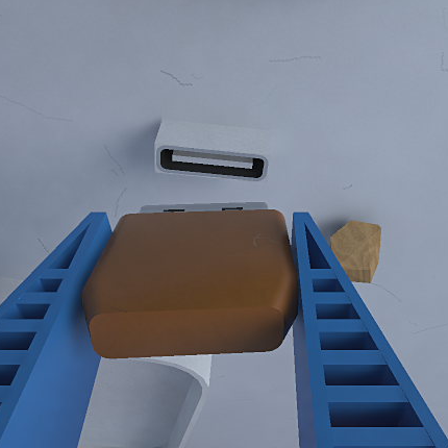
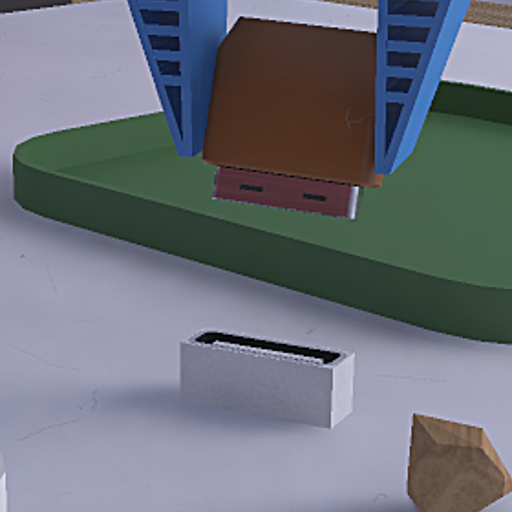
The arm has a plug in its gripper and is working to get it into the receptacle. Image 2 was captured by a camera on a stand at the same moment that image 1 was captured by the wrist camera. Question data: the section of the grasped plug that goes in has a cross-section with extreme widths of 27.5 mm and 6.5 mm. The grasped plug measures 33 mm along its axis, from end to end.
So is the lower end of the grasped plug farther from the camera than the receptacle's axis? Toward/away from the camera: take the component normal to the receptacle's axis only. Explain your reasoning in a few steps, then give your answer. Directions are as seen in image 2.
Image 2: leading end at [284, 209], receptacle at [266, 347]
Image 1: leading end at [205, 216], receptacle at [212, 163]
Let g be the gap along the axis, d the offset away from image 2's camera, and s the offset to the right in image 2
s ≈ 2.6 mm
In image 2 it looks 25.5 mm out along the axis: 0.95 g + 0.32 d = 25.5
In image 1 it looks 11.5 mm out along the axis: 0.63 g - 0.69 d - 0.34 s = 11.5
Solving: g = 25.2 mm, d = 5.0 mm
Answer: Yes
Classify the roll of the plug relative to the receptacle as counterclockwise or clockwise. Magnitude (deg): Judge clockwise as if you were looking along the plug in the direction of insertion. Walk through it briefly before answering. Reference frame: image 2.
Across its leading end, its midline runs from [214, 199] to [356, 220]
Matched to the receptacle, that would run from [218, 199] to [353, 219]
So it's rolled about 7° counterclockwise
Answer: Counterclockwise, 7 degrees
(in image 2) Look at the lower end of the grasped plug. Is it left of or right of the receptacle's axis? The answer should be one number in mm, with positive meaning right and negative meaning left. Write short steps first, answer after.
Leading end at [284, 209], receptacle at [266, 347]
Gap along the axis ≈ 25.2 mm
Pushed straight in, it lands at [280, 339]
Its miss has a component of 13.8 px right
Scale that way ≈ 5.31 px/mm
Offset = 13.8 / 5.31 = 2.6 mm
Answer: 2.6
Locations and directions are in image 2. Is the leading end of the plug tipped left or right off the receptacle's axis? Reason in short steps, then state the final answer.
Leading end at [284, 209]
30 mm back along its center line: [310, 46]
If it were straight, that would be at [290, 46]
The difference has a component of 20.8 px right
At about 5.54 px/mm, that's 20.8 / 5.54 = 3.8 mm
Its rear end leans asin(3.8 / 30) = 7° that way, so its leading end points left
Answer: Left
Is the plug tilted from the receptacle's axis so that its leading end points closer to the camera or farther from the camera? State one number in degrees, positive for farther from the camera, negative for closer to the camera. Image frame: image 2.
-15
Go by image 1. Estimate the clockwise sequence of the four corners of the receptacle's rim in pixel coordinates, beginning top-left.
[160, 148], [264, 158], [261, 178], [160, 168]
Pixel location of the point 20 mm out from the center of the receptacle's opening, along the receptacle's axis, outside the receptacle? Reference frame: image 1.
[204, 217]
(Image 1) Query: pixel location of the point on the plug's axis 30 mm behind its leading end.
[190, 316]
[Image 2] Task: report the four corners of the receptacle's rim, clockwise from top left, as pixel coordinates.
[191, 341], [208, 330], [343, 353], [328, 364]
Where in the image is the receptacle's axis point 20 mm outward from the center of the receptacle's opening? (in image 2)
[269, 244]
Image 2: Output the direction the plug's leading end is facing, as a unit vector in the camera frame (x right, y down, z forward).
[-0.15, 0.98, 0.12]
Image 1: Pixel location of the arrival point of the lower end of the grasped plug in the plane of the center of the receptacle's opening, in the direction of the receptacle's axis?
[214, 147]
